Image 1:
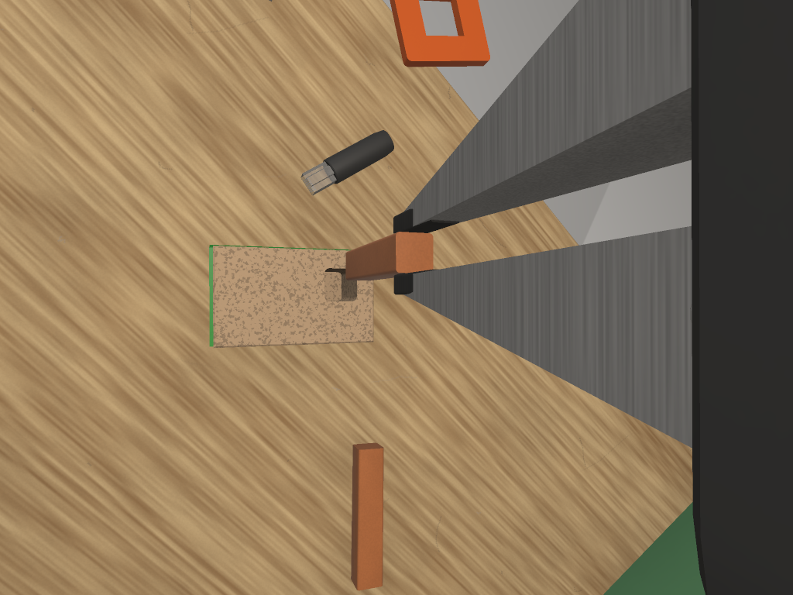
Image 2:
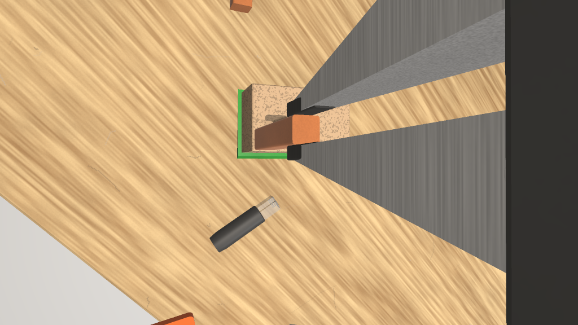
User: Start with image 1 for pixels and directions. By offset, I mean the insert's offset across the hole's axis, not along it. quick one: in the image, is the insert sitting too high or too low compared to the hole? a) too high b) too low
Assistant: a
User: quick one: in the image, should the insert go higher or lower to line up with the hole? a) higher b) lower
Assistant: b
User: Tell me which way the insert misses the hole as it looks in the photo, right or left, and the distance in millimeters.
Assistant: Right, 8.8 millimeters
